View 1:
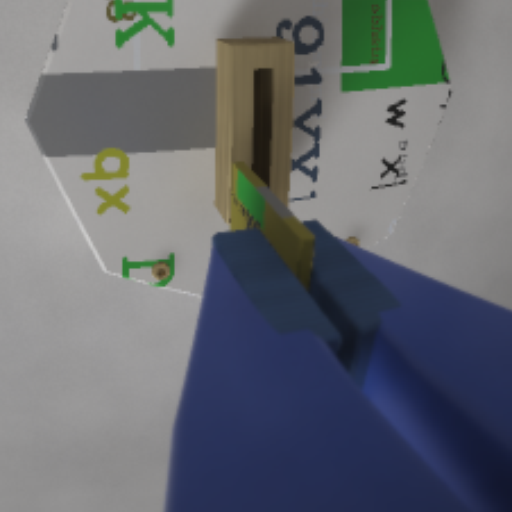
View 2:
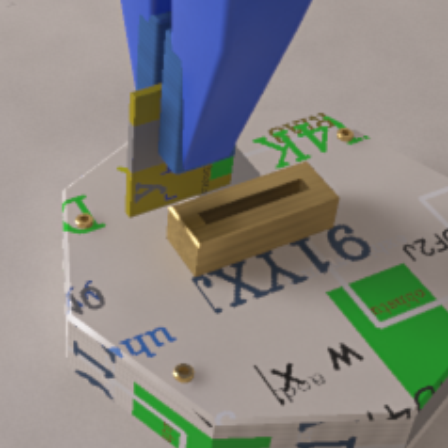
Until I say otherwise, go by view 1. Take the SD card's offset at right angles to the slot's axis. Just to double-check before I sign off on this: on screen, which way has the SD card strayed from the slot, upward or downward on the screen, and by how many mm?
Downward, 15.7 mm
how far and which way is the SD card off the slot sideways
5.0 mm left
